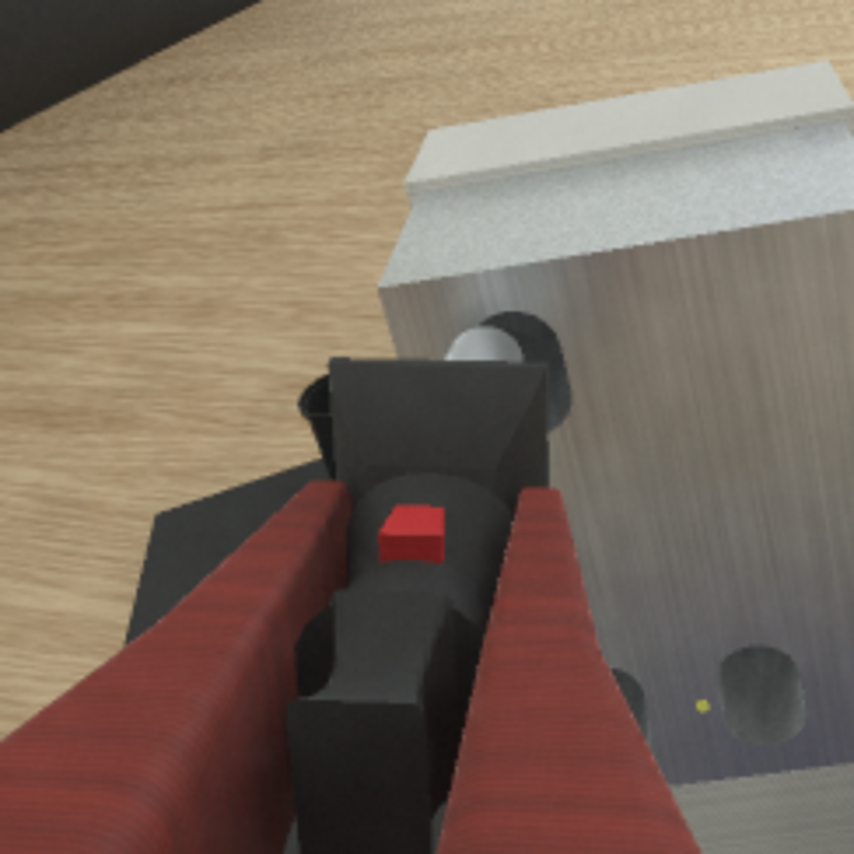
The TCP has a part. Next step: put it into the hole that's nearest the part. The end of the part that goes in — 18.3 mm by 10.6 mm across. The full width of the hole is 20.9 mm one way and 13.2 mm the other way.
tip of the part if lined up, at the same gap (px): [519, 384]
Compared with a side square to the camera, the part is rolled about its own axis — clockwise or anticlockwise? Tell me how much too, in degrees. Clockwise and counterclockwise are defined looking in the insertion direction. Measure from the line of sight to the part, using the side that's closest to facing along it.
16 degrees anticlockwise
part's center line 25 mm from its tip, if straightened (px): [459, 516]
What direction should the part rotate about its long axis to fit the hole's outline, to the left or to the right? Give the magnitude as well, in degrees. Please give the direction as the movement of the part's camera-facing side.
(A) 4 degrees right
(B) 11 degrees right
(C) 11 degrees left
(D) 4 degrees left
C
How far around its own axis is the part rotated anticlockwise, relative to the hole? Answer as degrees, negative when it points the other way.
-11
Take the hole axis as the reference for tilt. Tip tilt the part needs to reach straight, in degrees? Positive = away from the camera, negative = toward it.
-3°
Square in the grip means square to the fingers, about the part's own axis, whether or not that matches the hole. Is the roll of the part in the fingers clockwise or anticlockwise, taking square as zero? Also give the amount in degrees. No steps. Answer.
0 degrees
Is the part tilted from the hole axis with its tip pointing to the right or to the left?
right
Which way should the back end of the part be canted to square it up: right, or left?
It should be canted right.
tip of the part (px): [487, 382]
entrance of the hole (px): [520, 375]
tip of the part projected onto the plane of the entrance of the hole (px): [489, 373]
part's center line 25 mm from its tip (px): [452, 506]
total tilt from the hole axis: 4 degrees
